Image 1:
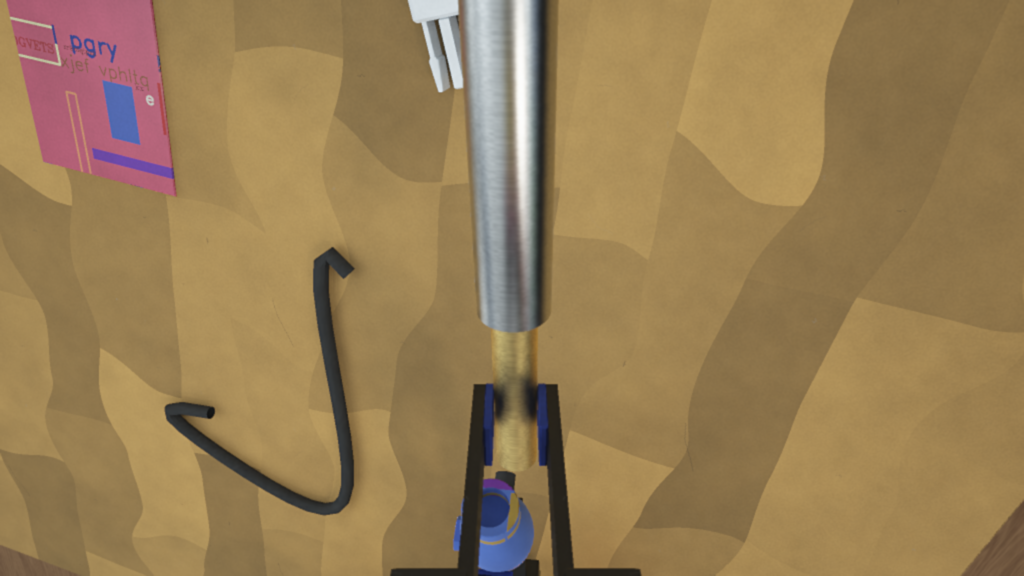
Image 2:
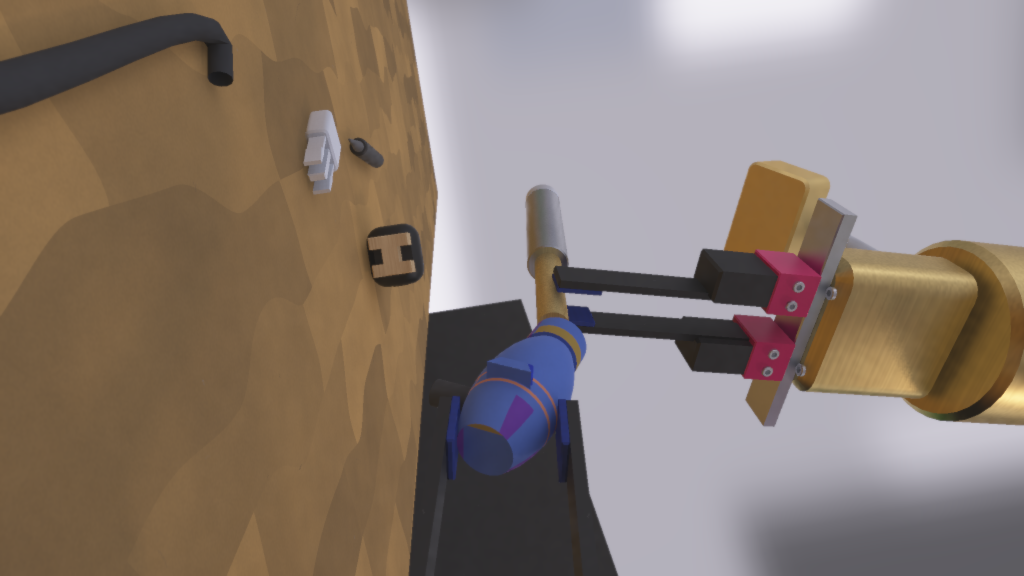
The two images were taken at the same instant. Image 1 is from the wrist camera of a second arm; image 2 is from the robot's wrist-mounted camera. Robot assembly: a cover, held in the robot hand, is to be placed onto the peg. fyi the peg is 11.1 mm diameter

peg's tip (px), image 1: [516, 455]
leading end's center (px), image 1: [490, 507]
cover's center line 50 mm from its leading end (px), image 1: [500, 542]
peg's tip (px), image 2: [553, 326]
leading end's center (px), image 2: [559, 342]
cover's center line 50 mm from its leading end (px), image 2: [493, 437]
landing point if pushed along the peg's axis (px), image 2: [555, 305]
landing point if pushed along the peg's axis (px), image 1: [487, 454]
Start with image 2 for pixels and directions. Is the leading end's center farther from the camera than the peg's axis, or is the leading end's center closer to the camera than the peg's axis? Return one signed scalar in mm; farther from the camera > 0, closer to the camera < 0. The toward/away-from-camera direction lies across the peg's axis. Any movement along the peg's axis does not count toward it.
-8
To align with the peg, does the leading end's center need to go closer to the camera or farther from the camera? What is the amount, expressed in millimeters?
farther, 8 mm
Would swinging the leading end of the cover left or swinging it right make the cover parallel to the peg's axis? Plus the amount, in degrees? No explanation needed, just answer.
left, 22°
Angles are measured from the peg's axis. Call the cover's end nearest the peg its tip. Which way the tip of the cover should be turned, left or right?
It should be turned to the left.
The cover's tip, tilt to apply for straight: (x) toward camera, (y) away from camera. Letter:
x
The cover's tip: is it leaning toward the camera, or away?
away
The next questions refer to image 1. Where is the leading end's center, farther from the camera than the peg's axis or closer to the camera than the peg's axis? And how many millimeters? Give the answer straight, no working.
farther, 1 mm
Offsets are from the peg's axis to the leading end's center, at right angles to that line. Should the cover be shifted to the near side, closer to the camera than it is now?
Yes
